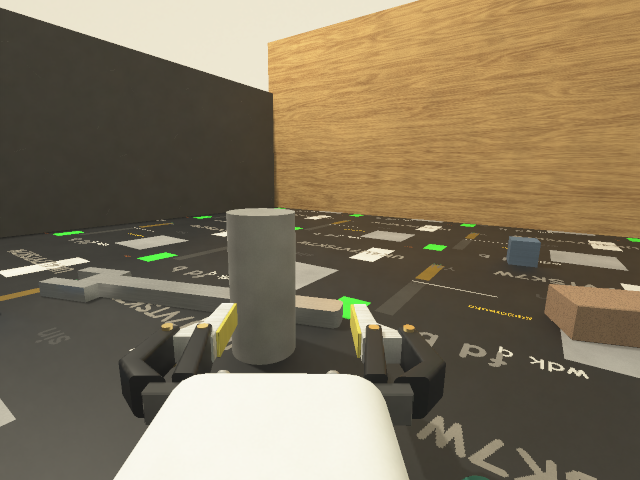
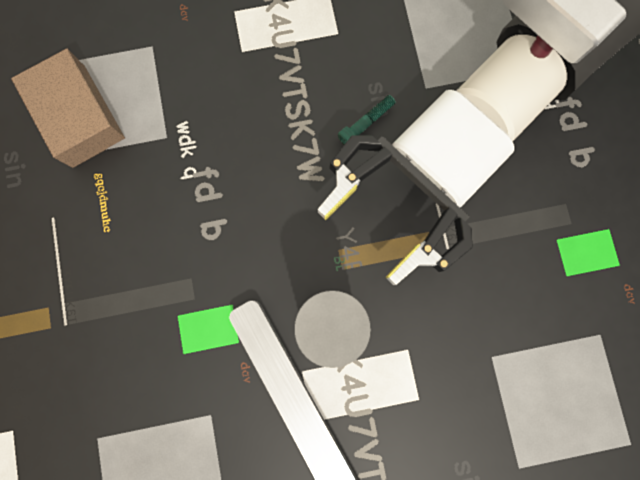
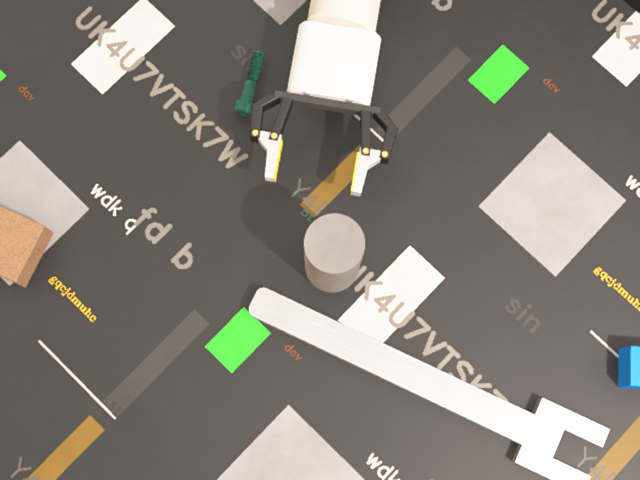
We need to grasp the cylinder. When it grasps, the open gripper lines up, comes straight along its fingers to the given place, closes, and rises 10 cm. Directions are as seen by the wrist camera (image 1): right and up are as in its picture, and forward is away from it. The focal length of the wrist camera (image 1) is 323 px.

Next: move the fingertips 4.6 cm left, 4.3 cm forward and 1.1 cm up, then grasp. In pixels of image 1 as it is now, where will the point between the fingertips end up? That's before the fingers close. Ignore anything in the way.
[229, 282]

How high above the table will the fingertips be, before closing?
5.0 cm

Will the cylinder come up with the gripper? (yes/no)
no

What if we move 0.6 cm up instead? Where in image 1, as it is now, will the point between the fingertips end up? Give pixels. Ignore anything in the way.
[294, 303]

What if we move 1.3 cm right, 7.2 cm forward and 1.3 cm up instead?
[318, 275]

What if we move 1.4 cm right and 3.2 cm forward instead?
[320, 302]

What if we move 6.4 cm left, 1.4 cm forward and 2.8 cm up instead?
[185, 260]
